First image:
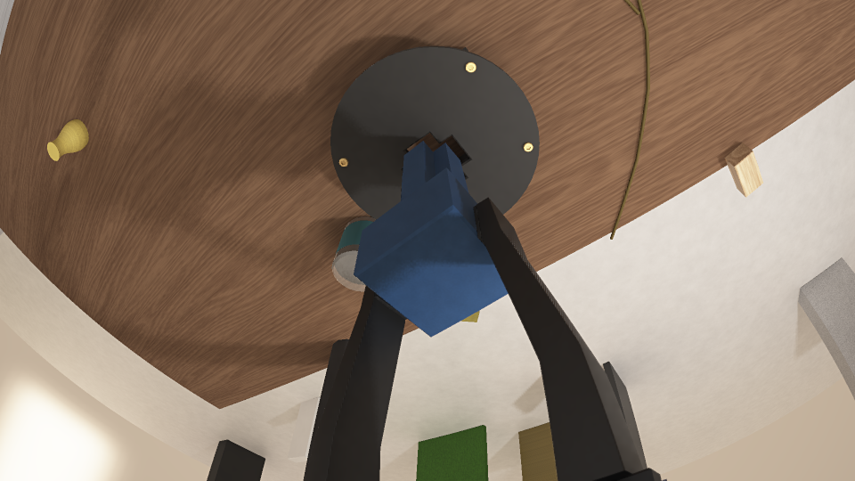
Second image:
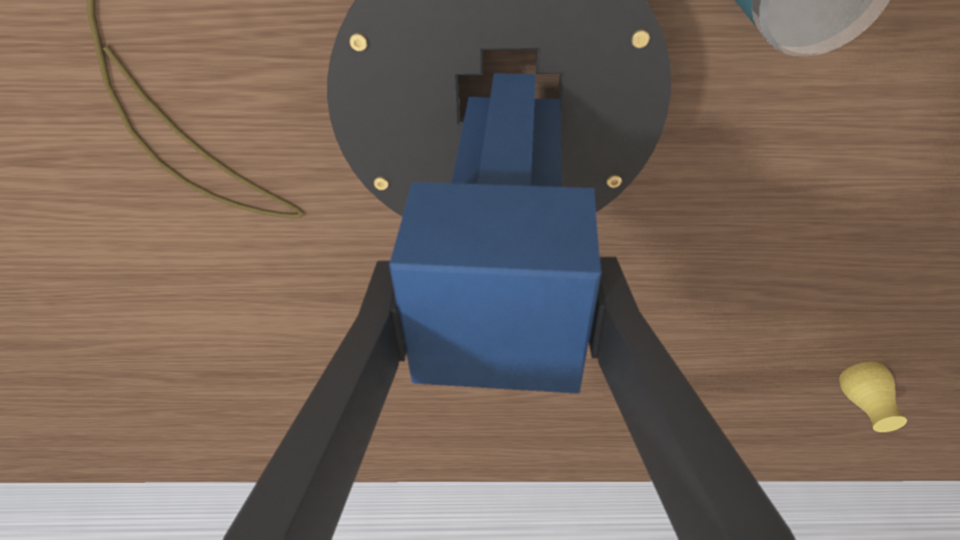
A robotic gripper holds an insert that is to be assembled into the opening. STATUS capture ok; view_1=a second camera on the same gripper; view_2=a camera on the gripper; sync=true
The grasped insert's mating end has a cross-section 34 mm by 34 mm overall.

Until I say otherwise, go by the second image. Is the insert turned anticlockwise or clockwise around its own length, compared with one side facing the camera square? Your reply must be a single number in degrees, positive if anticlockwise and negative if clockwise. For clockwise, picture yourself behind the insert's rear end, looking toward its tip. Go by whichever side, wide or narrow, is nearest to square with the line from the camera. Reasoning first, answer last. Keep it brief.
Across its tip, its midline runs from [469, 114] to [558, 117]
Square to the camera, that would run from [469, 112] to [558, 119]
So it's rolled about 4° anticlockwise
=> 4
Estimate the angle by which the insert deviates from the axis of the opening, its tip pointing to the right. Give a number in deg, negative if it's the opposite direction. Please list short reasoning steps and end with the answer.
Tip at [513, 116]
50 mm back along its center line: [506, 197]
If it were straight, that would be at [520, 197]
The difference has a component of 13.9 px to the left
At about 3.14 px/mm, that's 13.9 / 3.14 = 4.4 mm
Its rear end leans asin(4.4 / 50) = 5° that way, so its tip points to the right
=> 5
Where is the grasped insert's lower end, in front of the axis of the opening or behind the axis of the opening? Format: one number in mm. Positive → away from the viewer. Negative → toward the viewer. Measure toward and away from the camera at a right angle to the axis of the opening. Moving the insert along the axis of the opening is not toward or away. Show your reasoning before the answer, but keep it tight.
The second image: tip at [513, 116], opening at [509, 99]
The first image: tip at [431, 167], opening at [436, 164]
Let g be the gap along the axis, d the offset away from the second image's camera, and s the offset to the right in the second image
s ≈ 1.4 mm
In the second image it looks 6.0 mm out along the axis: 0.48 g + 0.88 d - 0.01 s = 6.0
In the first image it looks 2.2 mm out along the axis: 0.45 g - 0.63 d + 0.64 s = 2.2
Solving: g = 7.1 mm, d = 3.0 mm
=> 3.0
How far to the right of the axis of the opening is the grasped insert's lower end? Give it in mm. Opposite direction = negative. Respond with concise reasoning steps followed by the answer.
Tip at [513, 116], opening at [509, 99]
Gap along the axis ≈ 7.1 mm
Pushed straight in, it lands at [513, 106]
Its miss has a component of 3.7 px to the right
Scale that way ≈ 2.59 px/mm
Offset = 3.7 / 2.59 = 1.4 mm
=> 1.4
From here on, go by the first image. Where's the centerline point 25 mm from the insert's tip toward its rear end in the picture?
[432, 185]
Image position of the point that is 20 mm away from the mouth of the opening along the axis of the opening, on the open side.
[435, 179]
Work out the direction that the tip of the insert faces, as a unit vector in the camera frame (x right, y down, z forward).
[-0.03, -0.57, 0.82]
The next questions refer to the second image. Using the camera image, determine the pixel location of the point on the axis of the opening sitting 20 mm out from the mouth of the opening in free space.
[511, 127]
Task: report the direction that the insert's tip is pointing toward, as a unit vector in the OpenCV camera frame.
[0.09, -0.71, 0.70]
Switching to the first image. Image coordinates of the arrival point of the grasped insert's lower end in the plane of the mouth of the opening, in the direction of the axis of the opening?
[431, 162]
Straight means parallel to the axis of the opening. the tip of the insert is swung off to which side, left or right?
left
